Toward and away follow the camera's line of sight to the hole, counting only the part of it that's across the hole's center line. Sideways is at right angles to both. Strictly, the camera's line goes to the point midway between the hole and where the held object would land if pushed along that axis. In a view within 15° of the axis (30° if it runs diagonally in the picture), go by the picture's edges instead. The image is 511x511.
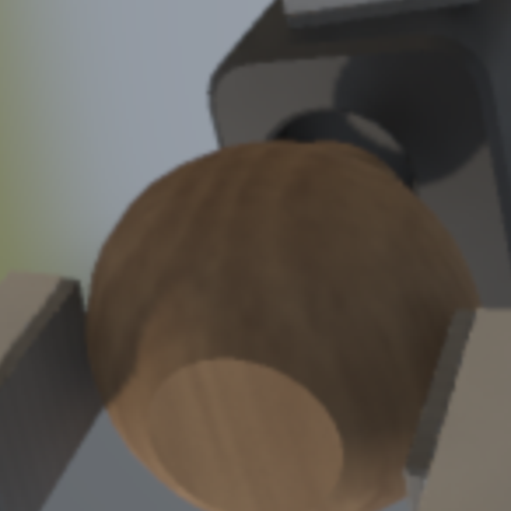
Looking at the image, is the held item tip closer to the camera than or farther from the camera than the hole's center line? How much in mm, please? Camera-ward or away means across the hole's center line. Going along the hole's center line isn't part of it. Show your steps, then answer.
Tip at (336, 210), hole at (336, 184)
Gap along the axis ≈ 7.7 mm
Pushed straight in, it lands at (353, 177)
Its miss has a component of 14.1 px closer to the camera
Scale that way ≈ 7.42 px/mm
Offset = 14.1 / 7.42 = 1.9 mm
So: Closer, 1.9 mm
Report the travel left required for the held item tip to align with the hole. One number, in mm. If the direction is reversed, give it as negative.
1.4
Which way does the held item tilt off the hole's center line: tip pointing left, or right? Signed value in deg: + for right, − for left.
-3
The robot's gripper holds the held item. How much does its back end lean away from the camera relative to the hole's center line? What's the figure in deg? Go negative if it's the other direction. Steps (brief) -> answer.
If it were straight, the held item would be seen about 33° from end-on
It's seen about 30° from end-on
Its back end leans 33 - 30 = 3° closer to the camera, so its tip points farther from the camera
So: -3
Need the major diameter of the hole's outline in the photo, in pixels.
156 px
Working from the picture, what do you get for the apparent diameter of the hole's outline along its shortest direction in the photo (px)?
131 px
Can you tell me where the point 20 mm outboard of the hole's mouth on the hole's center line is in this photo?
(287, 275)
